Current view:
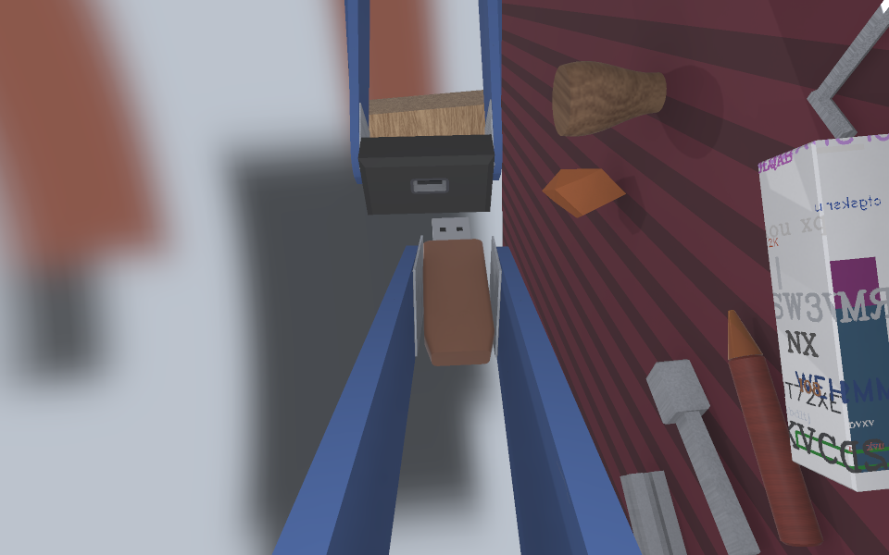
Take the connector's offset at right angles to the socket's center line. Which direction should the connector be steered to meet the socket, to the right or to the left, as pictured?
It should be steered to the left.
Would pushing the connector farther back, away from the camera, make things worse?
No
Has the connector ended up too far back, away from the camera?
No
